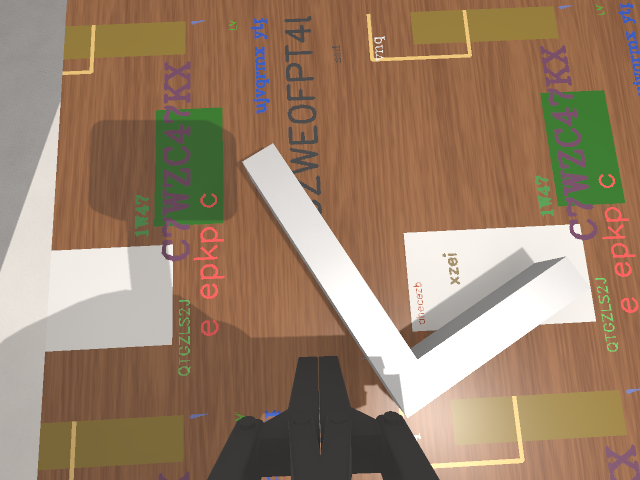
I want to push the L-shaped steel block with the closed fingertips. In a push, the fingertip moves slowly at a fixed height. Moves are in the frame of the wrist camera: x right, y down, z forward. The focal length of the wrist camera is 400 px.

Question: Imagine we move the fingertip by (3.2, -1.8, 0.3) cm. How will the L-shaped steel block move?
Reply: It slides, and turns counterclockwise by about 15° (seen from above).

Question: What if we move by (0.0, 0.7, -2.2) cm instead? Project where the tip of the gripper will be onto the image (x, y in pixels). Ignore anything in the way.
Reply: (318, 411)

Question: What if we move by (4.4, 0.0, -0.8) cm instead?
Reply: (434, 377)

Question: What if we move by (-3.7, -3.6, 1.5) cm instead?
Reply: (233, 276)

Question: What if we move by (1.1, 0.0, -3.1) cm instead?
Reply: (351, 402)
